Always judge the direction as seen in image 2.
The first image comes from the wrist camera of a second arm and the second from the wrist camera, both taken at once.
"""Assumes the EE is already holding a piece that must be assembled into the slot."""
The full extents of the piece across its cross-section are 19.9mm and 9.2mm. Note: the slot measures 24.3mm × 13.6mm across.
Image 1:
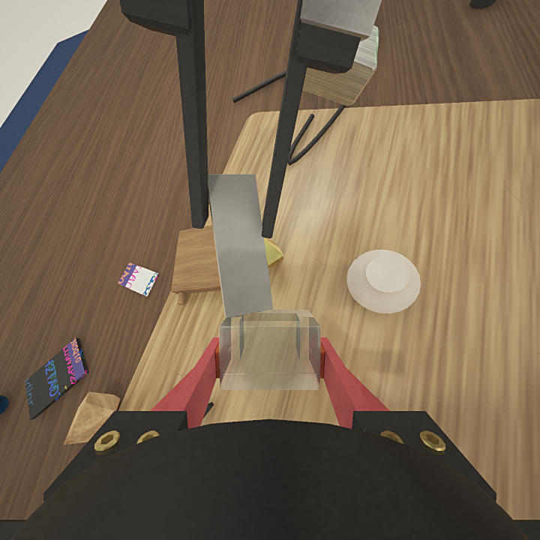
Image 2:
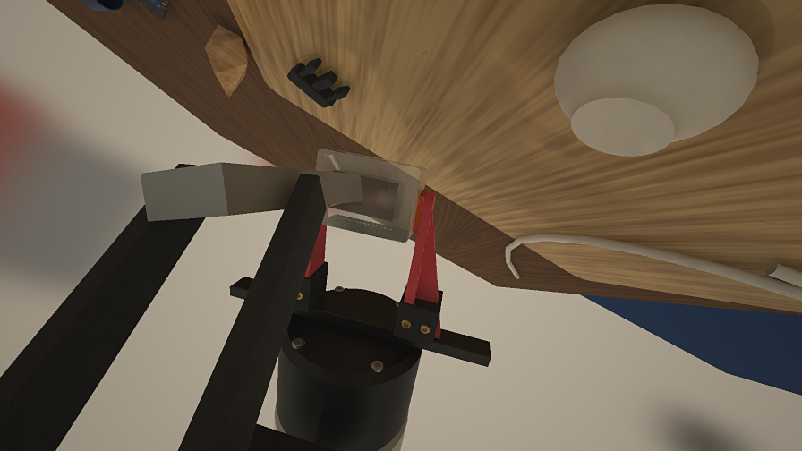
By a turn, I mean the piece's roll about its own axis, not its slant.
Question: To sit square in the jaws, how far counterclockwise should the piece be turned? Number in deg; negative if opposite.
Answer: -10

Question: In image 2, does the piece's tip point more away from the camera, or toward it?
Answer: away

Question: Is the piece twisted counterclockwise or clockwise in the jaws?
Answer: counterclockwise
